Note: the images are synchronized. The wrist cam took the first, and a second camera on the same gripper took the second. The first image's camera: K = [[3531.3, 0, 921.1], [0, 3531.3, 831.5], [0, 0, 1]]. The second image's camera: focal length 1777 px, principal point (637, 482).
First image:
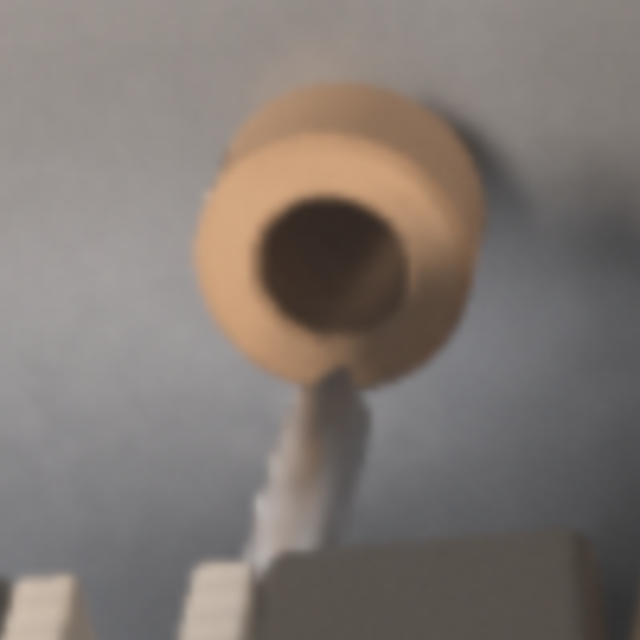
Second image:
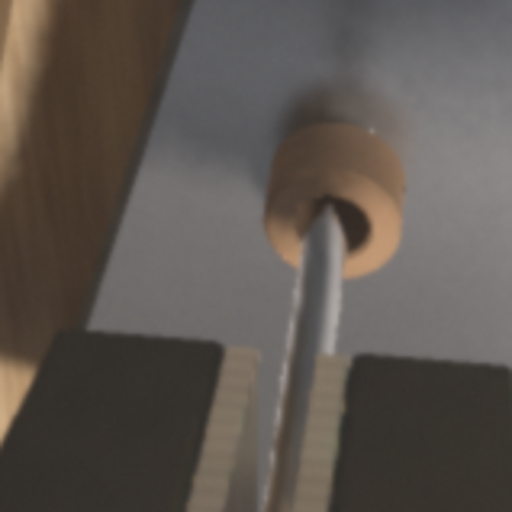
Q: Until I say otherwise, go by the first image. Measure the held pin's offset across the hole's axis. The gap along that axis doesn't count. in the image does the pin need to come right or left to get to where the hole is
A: left

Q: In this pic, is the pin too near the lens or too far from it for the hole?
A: Too far

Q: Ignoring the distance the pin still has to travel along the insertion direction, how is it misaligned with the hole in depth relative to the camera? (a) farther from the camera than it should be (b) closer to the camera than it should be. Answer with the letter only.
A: a
